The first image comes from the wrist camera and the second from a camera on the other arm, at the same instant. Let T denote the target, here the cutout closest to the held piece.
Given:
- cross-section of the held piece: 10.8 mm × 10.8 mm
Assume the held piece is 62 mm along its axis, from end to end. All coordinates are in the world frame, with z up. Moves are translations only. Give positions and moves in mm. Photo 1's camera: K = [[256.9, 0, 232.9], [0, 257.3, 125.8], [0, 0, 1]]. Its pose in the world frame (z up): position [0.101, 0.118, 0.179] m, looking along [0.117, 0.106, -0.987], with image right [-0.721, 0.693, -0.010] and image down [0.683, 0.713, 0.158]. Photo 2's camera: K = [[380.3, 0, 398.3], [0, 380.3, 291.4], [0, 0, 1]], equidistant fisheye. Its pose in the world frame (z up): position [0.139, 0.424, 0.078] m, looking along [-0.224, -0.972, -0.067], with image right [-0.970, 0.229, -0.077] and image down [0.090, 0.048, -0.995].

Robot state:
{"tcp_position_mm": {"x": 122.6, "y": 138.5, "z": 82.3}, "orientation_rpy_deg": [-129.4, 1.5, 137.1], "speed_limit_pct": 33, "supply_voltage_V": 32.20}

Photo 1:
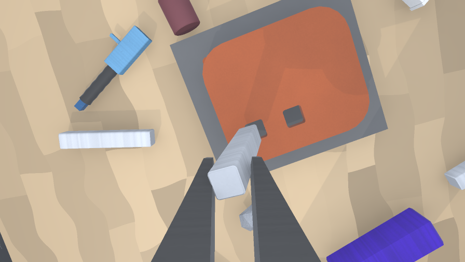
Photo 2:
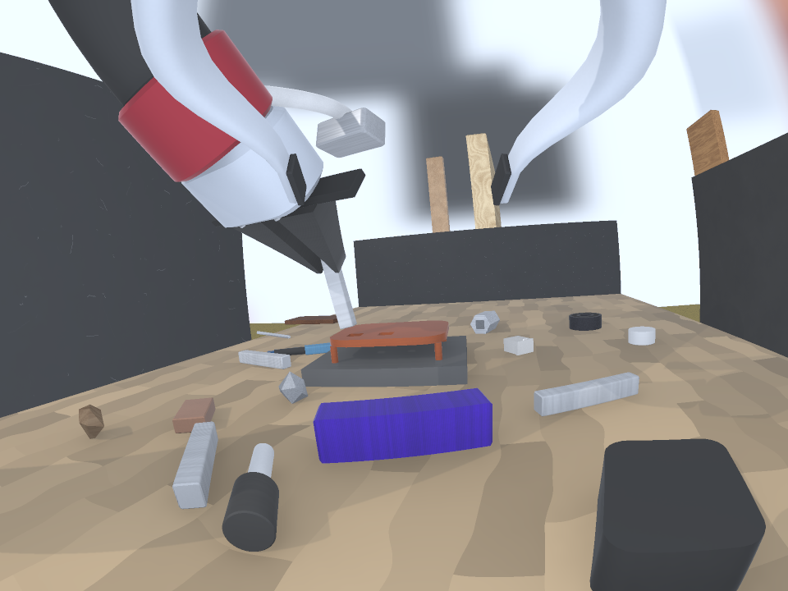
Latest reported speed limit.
33%
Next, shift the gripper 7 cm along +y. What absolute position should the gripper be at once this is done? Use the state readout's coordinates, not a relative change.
{"x": 122.6, "y": 208.5, "z": 82.3}
